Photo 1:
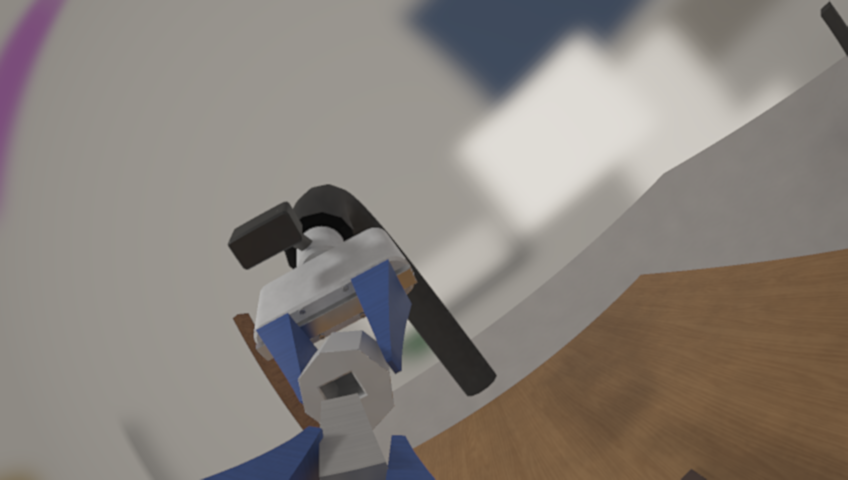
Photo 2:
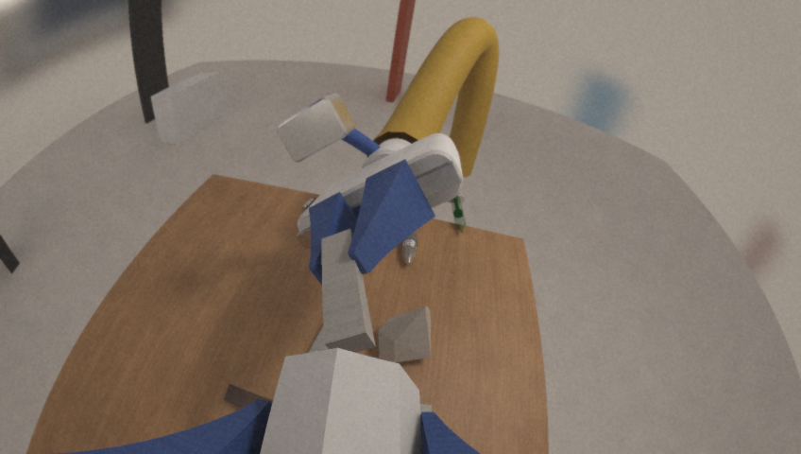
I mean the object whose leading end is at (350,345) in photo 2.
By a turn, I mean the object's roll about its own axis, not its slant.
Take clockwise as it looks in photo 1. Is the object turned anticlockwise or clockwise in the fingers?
Anticlockwise
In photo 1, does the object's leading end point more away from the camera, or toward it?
Away
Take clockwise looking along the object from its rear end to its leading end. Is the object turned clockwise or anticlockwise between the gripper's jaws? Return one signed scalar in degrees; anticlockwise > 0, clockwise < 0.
15.0
